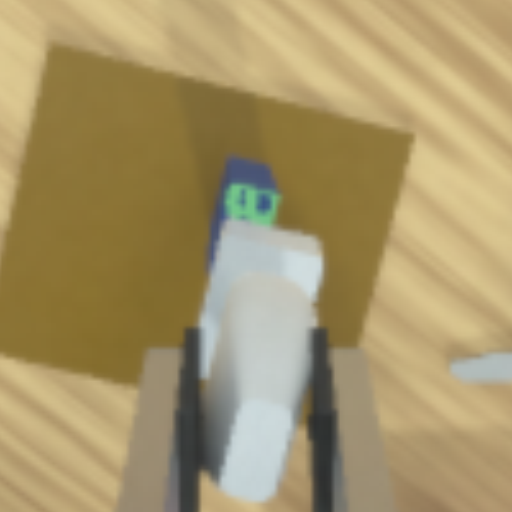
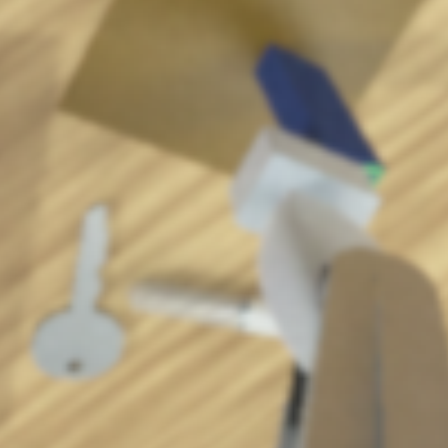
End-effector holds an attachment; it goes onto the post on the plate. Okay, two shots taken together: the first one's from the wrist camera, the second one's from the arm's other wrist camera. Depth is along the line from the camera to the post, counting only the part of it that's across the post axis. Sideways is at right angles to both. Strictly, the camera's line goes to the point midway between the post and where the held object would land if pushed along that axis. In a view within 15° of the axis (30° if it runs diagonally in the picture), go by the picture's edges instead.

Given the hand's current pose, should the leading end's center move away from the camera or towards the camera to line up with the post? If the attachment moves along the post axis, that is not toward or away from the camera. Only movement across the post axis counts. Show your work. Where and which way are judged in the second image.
Leading end at (297, 179), post at (344, 173)
Gap along the axis ≈ 1.2 mm
Pushed straight on, it lands at (296, 176)
Its miss has a component of 18.5 px towards the camera
Scale that way ≈ 4.14 px/mm
Offset = 18.5 / 4.14 = 4.5 mm
Final answer: Away
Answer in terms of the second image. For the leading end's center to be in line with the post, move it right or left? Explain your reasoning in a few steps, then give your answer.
Leading end at (297, 179), post at (344, 173)
Gap along the axis ≈ 1.2 mm
Pushed straight on, it lands at (296, 176)
Its miss has a component of 44.6 px left
Scale that way ≈ 5.0 px/mm
Offset = 44.6 / 5.0 = 8.9 mm
Final answer: Right
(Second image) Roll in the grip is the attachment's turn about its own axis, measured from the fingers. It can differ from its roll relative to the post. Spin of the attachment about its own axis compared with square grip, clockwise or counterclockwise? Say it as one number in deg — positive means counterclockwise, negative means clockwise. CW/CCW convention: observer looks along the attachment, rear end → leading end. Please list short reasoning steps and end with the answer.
Across its leading end, its midline runs from (278, 212) to (317, 146)
Square in the fingers, that would run from (287, 214) to (308, 143)
So it's rolled about 14° clockwise
Final answer: -14
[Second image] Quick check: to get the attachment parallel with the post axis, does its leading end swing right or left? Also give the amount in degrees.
Left, 3°
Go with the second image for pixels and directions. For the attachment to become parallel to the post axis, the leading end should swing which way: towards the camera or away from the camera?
Towards
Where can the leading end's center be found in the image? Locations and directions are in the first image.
(256, 293)
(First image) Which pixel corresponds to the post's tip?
(242, 234)
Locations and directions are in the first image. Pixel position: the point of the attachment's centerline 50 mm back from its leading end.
(256, 407)
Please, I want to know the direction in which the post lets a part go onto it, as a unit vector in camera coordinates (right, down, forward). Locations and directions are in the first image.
[-0.03, -0.13, 0.99]
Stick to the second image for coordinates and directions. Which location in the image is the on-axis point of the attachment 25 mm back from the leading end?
(320, 246)
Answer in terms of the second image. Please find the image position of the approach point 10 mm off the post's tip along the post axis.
(358, 199)
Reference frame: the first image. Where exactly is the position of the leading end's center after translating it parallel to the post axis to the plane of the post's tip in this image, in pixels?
(256, 292)
